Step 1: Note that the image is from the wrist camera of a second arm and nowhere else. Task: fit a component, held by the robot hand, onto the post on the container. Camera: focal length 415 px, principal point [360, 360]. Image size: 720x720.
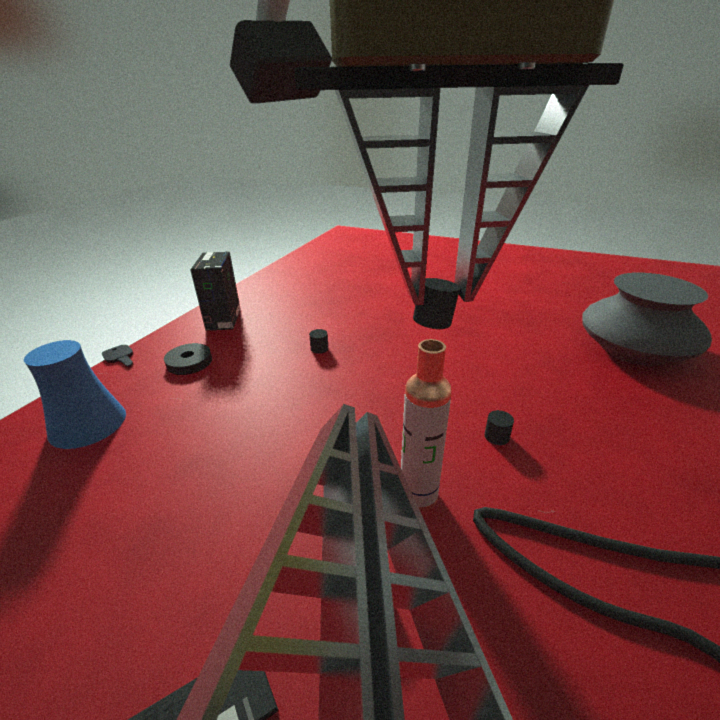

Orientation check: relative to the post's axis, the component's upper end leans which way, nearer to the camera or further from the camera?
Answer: further

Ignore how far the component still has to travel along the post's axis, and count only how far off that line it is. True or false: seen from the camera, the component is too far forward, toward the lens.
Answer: True

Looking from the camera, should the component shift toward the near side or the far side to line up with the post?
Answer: Far side

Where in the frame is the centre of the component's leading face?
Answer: [431, 321]

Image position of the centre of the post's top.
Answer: [432, 345]

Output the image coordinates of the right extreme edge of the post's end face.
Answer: [446, 346]

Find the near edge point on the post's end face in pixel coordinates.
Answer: [431, 352]

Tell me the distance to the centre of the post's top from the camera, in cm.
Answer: 19.9 cm
